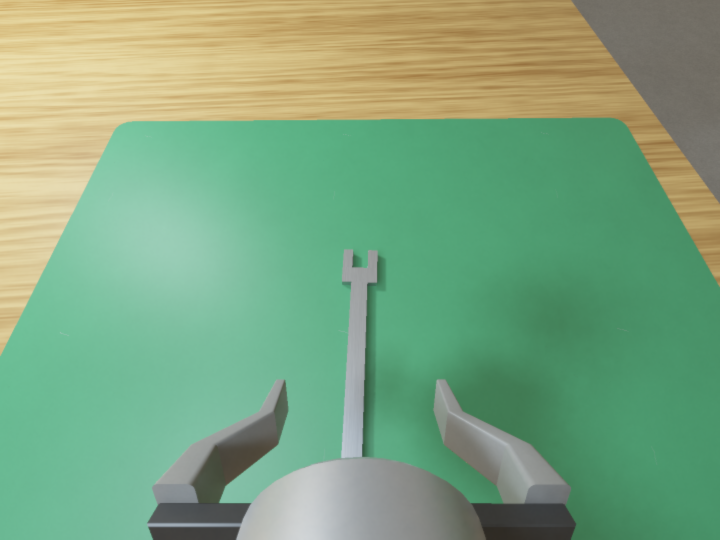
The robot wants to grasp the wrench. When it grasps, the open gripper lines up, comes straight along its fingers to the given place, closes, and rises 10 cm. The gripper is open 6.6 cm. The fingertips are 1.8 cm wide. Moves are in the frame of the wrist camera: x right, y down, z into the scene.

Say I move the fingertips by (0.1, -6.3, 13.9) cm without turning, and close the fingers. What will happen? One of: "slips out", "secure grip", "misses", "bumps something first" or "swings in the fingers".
slips out

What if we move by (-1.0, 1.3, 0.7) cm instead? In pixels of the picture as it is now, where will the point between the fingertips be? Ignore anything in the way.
(340, 416)

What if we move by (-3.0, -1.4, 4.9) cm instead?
(312, 339)

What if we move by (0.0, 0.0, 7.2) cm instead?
(360, 351)

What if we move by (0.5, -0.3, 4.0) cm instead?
(369, 360)

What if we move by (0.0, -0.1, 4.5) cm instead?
(360, 362)

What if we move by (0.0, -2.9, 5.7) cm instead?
(360, 313)
